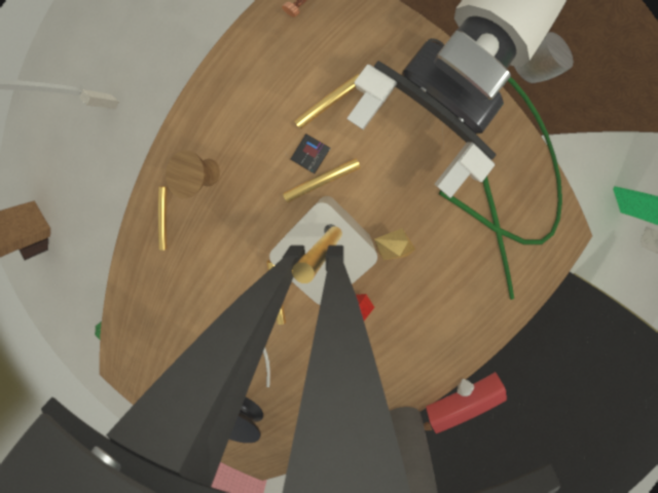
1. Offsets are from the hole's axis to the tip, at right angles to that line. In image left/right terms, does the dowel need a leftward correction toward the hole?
Yes
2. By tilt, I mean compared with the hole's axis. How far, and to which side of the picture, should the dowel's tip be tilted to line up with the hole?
8.6° to the left
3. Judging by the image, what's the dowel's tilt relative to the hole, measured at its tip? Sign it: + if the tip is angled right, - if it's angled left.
8.6°
